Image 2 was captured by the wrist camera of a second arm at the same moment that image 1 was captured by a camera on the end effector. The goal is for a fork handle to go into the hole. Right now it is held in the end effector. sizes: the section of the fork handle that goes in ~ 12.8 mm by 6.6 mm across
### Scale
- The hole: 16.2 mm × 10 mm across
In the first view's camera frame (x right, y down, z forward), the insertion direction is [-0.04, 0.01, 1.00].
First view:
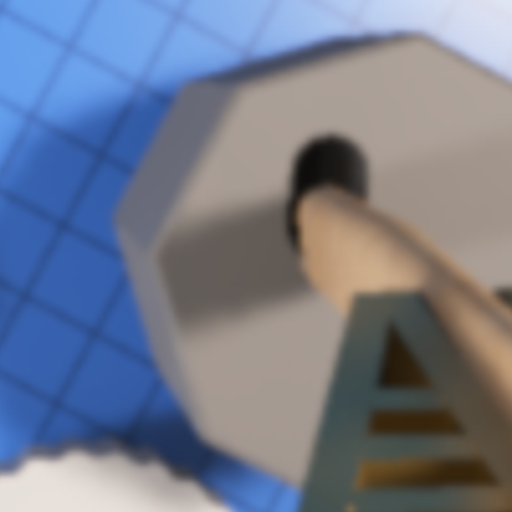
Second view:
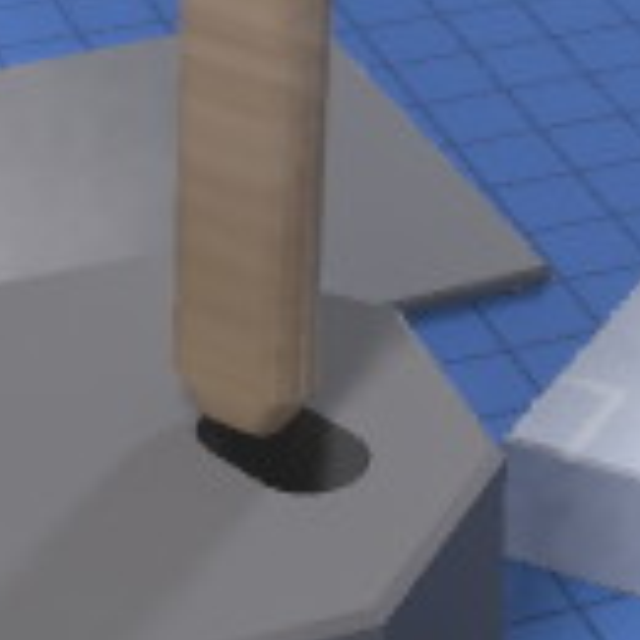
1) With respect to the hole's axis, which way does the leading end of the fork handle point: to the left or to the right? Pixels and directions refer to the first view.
right
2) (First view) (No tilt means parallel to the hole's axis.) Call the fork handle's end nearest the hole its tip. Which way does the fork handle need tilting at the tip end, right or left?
Left
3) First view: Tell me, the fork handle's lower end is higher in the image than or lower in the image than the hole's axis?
lower
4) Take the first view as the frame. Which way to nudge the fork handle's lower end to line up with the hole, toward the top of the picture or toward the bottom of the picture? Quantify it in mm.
5 mm up
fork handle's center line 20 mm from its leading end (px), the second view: (249, 196)
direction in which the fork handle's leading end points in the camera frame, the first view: [0.03, 0.02, 1.00]
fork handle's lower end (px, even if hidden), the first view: (325, 237)
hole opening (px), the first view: (327, 198)
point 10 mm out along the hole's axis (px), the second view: (279, 337)
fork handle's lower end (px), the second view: (242, 415)
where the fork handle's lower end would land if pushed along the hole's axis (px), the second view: (242, 420)
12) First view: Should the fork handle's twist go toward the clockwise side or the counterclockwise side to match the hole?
clockwise
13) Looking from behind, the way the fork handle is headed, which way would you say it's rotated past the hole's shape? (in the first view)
Counterclockwise.
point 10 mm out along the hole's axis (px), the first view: (343, 204)
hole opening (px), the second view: (282, 443)
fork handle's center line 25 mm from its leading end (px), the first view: (351, 255)
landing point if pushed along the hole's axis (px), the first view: (324, 236)
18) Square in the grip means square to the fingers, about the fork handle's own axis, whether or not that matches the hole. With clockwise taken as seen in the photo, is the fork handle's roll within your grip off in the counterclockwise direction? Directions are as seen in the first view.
Yes
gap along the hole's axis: 1 mm
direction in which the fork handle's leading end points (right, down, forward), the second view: [-0.07, 0.91, 0.41]
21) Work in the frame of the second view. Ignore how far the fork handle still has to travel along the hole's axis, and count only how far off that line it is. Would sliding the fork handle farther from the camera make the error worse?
Yes
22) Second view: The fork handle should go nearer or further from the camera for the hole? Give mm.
Nearer, 4 mm.
